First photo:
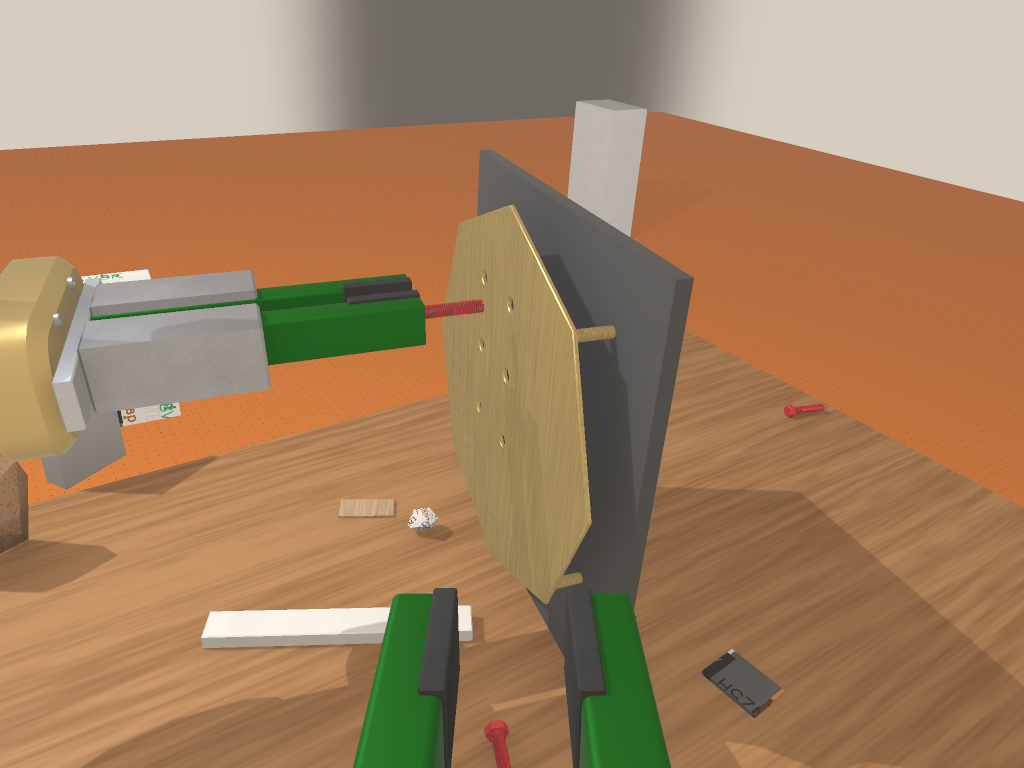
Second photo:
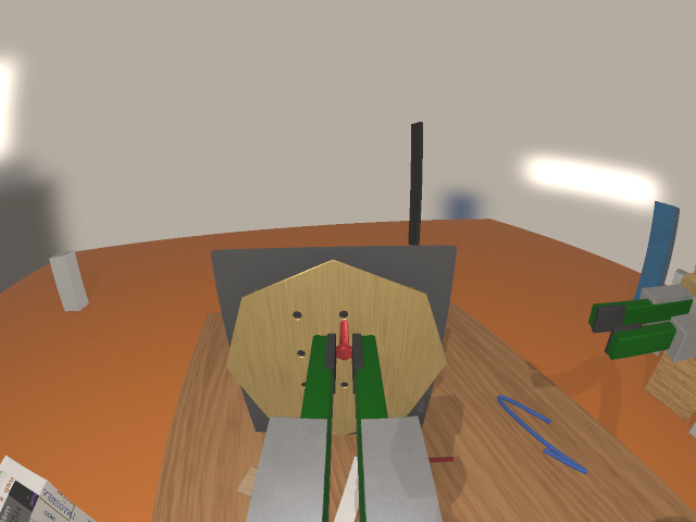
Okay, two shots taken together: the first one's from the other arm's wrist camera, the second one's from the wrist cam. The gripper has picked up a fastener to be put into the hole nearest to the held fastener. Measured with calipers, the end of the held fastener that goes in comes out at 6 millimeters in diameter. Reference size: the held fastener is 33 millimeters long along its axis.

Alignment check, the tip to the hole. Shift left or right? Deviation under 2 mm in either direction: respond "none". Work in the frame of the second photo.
none
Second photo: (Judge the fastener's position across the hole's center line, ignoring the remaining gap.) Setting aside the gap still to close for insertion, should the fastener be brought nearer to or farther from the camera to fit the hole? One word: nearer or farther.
farther
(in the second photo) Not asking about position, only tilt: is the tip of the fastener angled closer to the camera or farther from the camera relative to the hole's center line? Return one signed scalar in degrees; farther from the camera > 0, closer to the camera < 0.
-2
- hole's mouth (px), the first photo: (510, 304)
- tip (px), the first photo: (482, 305)
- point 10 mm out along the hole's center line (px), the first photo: (488, 306)
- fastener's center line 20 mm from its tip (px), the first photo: (437, 310)
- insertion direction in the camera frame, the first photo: [0.93, -0.13, 0.34]
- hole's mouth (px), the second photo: (343, 315)
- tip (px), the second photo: (344, 323)
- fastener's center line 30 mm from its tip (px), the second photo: (344, 351)
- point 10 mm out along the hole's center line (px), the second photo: (344, 322)
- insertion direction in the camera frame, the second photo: [-0.03, -0.32, 0.95]
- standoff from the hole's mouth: 13.0 mm
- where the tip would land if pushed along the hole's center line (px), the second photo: (343, 314)
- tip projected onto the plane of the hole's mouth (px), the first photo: (510, 302)
